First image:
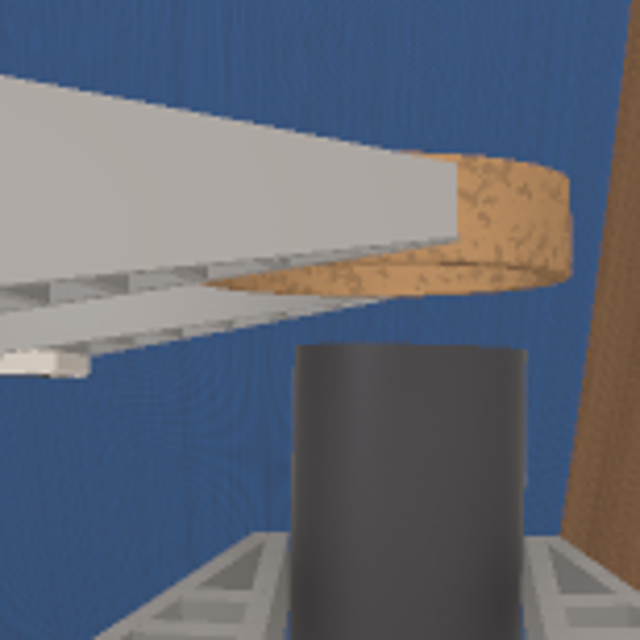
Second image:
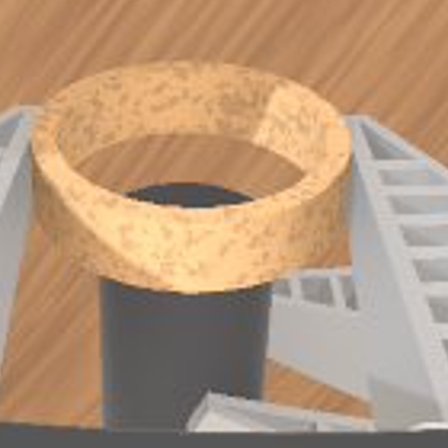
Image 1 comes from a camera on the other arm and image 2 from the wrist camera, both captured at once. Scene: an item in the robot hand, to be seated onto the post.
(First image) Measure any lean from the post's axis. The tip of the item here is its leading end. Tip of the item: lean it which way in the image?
Left
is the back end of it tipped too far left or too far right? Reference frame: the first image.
left
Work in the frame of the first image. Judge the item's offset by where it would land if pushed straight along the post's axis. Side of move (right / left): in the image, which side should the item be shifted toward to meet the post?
Right
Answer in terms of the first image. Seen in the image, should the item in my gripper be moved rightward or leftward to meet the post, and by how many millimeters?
Rightward, 3.3 mm
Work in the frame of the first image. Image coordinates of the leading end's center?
(380, 281)
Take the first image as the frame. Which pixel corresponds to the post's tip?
(410, 349)
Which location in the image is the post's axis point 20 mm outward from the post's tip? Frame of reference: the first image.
(414, 164)
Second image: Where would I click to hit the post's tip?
(187, 228)
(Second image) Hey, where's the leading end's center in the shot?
(189, 197)
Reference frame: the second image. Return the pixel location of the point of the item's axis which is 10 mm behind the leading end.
(191, 133)
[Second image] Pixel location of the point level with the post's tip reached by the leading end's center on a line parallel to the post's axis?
(187, 242)
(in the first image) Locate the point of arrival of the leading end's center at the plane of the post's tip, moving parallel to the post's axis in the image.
(379, 348)
